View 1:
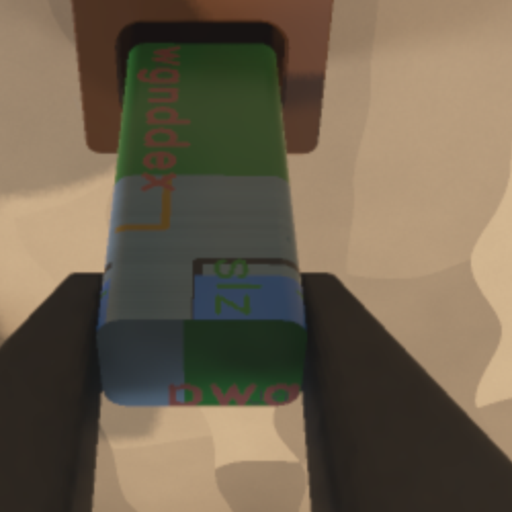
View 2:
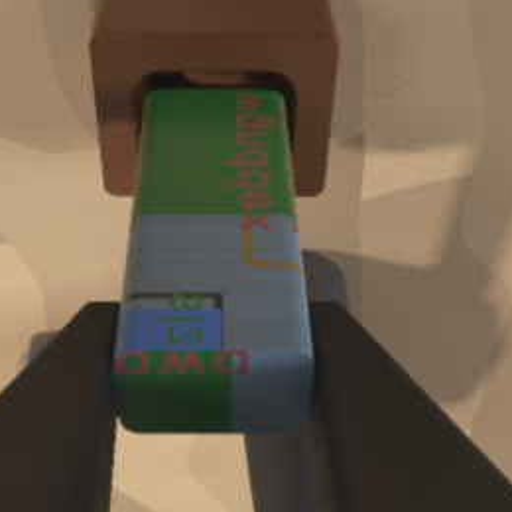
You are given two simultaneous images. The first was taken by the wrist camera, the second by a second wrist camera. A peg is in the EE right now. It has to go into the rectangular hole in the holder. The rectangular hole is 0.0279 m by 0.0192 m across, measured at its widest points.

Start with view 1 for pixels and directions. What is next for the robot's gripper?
It's lined up and straight, so push it straight in.

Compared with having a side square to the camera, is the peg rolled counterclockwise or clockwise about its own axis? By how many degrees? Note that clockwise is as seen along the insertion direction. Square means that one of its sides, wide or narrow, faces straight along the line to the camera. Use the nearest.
0°

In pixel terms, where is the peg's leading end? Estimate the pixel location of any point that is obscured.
(202, 85)

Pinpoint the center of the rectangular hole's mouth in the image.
(202, 74)

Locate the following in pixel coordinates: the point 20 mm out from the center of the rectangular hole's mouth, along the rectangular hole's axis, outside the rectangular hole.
(202, 142)

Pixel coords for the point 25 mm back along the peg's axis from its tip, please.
(202, 175)

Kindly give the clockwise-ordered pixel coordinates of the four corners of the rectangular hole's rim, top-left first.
(117, 22), (286, 23), (279, 122), (124, 121)

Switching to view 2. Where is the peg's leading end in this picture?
(214, 129)

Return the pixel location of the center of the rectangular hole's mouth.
(214, 122)

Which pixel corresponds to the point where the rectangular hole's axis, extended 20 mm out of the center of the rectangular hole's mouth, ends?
(214, 187)

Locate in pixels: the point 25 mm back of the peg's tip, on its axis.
(214, 215)

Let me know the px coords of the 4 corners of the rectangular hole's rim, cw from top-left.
(133, 73), (295, 74), (288, 166), (140, 166)

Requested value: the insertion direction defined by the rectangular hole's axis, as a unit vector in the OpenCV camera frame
[-0.01, -0.68, 0.73]

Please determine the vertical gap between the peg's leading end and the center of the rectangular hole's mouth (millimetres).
3 mm

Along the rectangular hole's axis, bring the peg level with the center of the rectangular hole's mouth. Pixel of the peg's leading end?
(214, 120)

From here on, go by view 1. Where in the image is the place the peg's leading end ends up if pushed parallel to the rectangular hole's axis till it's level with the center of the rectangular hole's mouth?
(202, 76)
